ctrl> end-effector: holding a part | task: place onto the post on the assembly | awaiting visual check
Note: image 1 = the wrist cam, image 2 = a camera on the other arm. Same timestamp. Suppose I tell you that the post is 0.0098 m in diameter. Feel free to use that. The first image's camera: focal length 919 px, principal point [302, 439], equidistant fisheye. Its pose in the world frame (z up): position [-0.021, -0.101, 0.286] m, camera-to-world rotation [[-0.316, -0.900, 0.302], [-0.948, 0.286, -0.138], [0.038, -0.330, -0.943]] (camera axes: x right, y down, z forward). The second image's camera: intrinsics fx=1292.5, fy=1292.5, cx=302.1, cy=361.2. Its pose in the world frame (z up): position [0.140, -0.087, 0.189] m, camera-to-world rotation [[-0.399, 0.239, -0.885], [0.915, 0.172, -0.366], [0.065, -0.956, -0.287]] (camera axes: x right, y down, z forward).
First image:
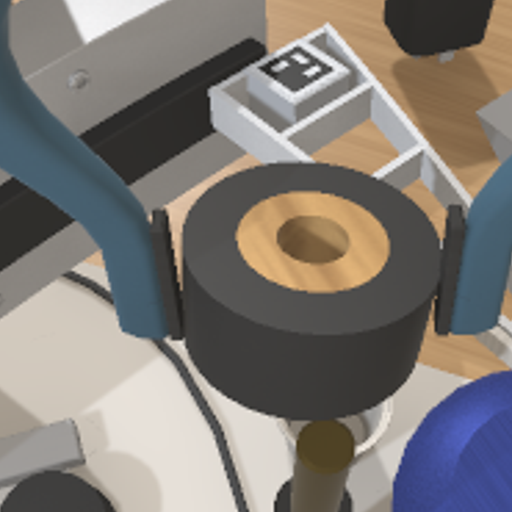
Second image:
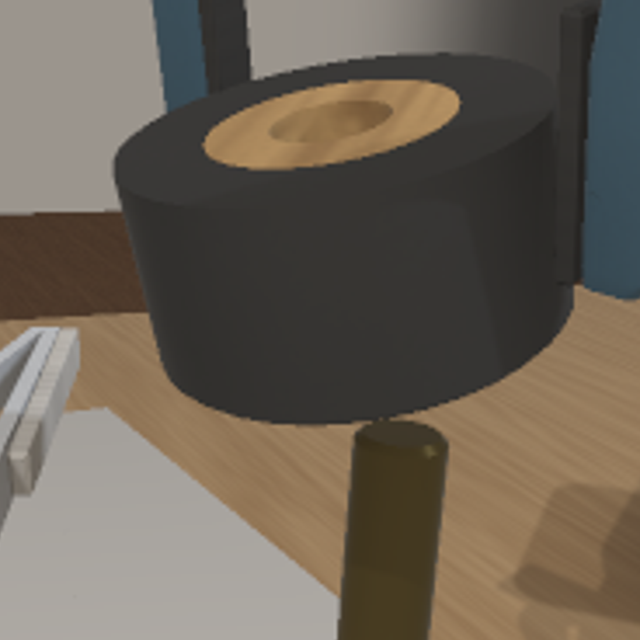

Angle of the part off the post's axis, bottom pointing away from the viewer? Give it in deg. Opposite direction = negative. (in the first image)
-17
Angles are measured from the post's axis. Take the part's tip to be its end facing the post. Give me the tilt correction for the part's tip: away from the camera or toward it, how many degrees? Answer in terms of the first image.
Away from the camera, 17°
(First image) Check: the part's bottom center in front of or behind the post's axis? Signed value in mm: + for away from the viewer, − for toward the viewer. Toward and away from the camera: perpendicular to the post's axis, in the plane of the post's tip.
13
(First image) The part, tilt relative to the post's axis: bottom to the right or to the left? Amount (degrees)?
left, 1 degree
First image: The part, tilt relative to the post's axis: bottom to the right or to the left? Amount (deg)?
left, 1 degree
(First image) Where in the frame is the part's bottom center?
[301, 329]
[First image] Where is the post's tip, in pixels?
[326, 444]
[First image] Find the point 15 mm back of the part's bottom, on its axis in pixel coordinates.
[311, 257]
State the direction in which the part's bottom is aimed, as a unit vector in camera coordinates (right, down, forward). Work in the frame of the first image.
[-0.09, 0.59, 0.80]
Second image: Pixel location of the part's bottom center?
[364, 321]
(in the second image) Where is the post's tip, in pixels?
[401, 432]
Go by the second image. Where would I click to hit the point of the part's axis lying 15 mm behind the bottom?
[337, 160]
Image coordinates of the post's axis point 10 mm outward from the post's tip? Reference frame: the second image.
[410, 337]
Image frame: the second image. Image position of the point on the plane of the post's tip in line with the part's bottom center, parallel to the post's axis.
[352, 477]
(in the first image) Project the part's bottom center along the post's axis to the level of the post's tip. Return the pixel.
[298, 368]
